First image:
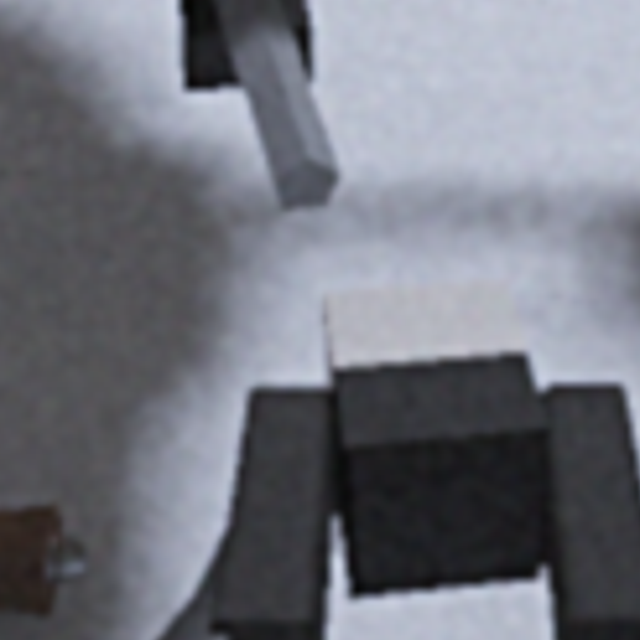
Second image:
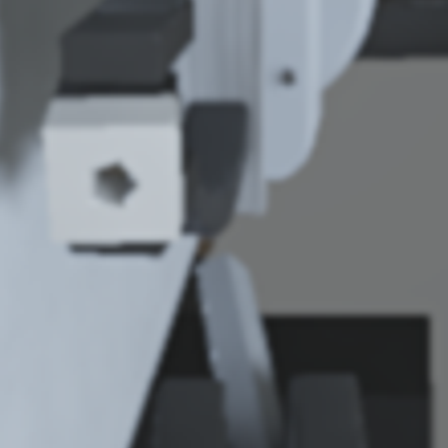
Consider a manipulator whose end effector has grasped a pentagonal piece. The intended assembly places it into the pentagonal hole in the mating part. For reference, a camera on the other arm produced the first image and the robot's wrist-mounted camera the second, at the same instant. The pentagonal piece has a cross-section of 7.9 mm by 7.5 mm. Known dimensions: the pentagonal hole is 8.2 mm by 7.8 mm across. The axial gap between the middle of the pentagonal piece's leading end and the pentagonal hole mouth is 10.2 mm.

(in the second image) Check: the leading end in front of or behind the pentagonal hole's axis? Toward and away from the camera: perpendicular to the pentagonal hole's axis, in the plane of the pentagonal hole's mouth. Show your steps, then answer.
The second image: leading end at (220, 274), pentagonal hole at (112, 185)
The first image: leading end at (306, 186), pentagonal hole at (415, 359)
Let g be the gap along the axis, d the offset away from the second image's camera, and s the offset to the right in the second image
s ≈ 18.2 mm
In the second image it looks 10.5 mm out along the axis: 0.44 g + 0.89 d - 0.08 s = 10.5
In the first image it looks 20.6 mm out along the axis: 0.65 g + 0.02 d + 0.76 s = 20.6
Solving: g = 10.2 mm, d = 8.4 mm
=> Behind
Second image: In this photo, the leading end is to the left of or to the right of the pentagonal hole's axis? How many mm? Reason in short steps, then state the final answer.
Leading end at (220, 274), pentagonal hole at (112, 185)
Gap along the axis ≈ 10.2 mm
Pushed straight in, it lands at (221, 242)
Its miss has a component of 114.5 px to the right
Scale that way ≈ 6.3 px/mm
Offset = 114.5 / 6.3 = 18.2 mm
=> Right, 18.2 mm
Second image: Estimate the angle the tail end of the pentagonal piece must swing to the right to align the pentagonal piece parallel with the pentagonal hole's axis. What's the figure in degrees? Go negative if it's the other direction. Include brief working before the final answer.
Leading end at (220, 274)
30 mm back along its center line: (248, 411)
If it were straight, that would be at (219, 387)
The difference has a component of 32.2 px to the right
At about 7.48 px/mm, that's 32.2 / 7.48 = 4.3 mm
Its tail end leans asin(4.3 / 30) = 8° that way, so its leading end points to the left
=> -8
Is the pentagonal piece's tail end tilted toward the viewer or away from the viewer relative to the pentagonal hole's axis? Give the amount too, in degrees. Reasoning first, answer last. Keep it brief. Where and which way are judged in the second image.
Leading end at (220, 274)
30 mm back along its center line: (248, 411)
If it were straight, that would be at (219, 387)
The difference has a component of 23.8 px away from the viewer
At about 6.46 px/mm, that's 23.8 / 6.46 = 3.7 mm
Its tail end leans asin(3.7 / 30) = 7° that way, so its leading end points toward the viewer
=> Away, 7°
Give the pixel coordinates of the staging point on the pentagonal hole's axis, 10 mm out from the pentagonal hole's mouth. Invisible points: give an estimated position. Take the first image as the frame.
(403, 301)
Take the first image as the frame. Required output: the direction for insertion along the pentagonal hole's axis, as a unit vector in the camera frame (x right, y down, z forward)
[0.14, 0.43, -0.89]
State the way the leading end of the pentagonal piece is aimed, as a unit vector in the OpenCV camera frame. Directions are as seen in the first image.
[0.27, 0.53, -0.80]
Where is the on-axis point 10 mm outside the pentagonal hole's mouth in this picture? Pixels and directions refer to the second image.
(106, 214)
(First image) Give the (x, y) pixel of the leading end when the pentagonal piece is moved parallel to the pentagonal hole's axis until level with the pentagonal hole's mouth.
(314, 241)
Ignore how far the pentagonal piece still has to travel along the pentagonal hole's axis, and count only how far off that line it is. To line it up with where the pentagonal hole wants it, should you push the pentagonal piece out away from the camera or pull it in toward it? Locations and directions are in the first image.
Push out
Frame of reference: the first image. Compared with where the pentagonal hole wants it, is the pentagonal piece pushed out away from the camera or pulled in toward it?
Pulled in
